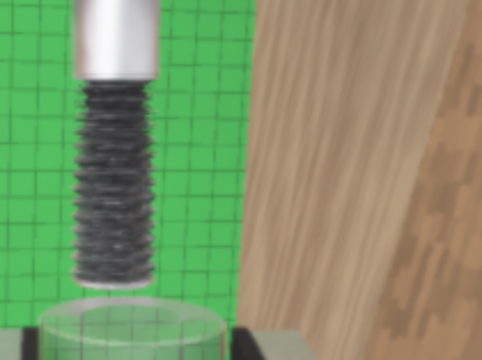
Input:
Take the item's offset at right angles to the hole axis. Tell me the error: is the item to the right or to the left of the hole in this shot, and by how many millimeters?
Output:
To the left, 2.0 millimeters
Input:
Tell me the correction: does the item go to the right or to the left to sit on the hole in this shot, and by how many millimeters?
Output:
To the right, 2.0 millimeters
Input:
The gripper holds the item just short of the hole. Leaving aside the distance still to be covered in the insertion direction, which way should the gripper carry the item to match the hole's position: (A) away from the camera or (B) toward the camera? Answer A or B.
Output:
B
